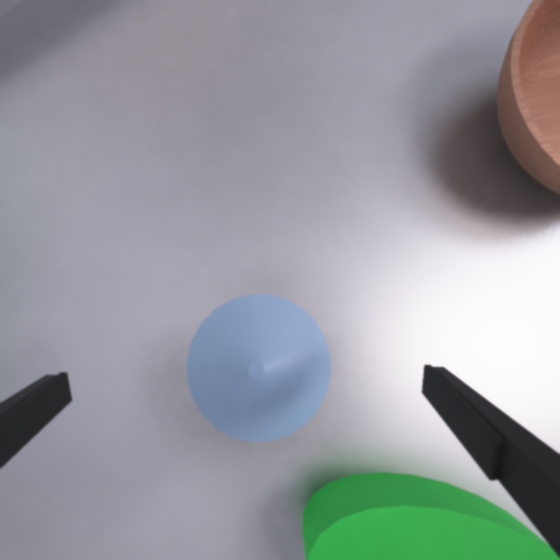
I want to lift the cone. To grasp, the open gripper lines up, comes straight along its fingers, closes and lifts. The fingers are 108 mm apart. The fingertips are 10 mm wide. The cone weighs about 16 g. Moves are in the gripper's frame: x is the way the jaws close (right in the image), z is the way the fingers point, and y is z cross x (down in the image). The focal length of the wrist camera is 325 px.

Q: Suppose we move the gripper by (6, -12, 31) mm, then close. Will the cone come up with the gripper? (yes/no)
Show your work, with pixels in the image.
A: Open fingertips: (130, 316) and (405, 311)
Their height above the table: 17 mm
Way in: clear.
Between the pads: nothing. They close 8 mm to the side of it.
Answer: no

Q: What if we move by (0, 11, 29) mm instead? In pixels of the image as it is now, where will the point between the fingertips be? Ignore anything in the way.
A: (254, 367)

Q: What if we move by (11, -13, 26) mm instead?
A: (280, 313)

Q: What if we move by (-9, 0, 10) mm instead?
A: (224, 367)

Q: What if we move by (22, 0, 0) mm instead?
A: (319, 380)

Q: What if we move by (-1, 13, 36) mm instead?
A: (253, 365)

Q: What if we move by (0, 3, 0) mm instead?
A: (247, 391)

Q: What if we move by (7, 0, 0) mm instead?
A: (270, 382)
